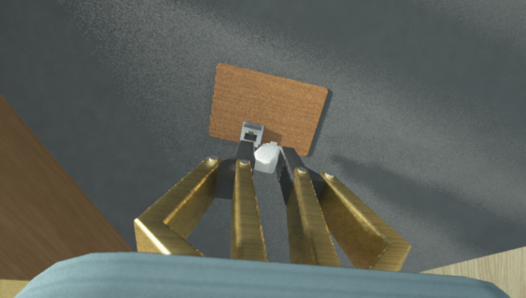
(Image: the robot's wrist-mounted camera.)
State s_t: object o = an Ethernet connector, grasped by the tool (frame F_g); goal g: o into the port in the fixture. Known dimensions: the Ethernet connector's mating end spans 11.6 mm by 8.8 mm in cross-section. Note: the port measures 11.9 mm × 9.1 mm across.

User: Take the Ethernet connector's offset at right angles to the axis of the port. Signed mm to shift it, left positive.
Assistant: 21.3 mm
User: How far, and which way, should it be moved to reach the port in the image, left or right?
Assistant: 21.3 mm left
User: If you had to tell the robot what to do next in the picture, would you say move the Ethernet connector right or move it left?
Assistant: I'd say move it left.
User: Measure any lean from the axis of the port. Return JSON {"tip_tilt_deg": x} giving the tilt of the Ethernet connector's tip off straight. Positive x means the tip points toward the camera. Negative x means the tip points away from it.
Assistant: {"tip_tilt_deg": -6}
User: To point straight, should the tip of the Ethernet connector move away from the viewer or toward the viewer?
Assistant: toward
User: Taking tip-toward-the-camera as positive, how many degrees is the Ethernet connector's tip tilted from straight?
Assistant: -6 degrees
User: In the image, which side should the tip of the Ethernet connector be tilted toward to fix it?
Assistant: Left
